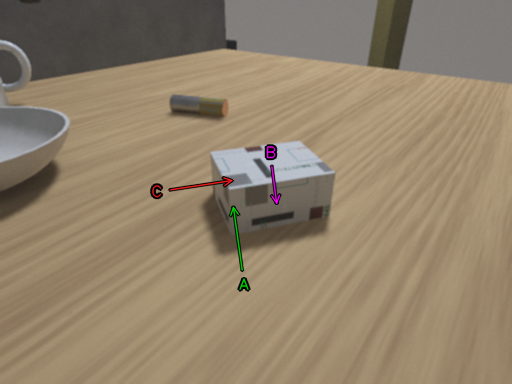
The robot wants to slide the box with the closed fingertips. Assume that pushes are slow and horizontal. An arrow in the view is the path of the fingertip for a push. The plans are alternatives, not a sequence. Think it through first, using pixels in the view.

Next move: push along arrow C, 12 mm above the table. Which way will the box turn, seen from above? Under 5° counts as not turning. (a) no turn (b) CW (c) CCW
Center of mass: (268, 183)
Path: (169, 189) to (231, 180)
Looking along the push, its line passes 20 mm left of the center of mass.
Pushing on the left turns it clockwise.
Answer: b

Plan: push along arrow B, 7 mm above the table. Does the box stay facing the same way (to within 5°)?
Center of mass: (268, 183)
Path: (271, 166) to (276, 203)
Looking along the push, its line passes 5 mm left of the center of mass.
Pushing on the left turns it clockwise.
Answer: No.
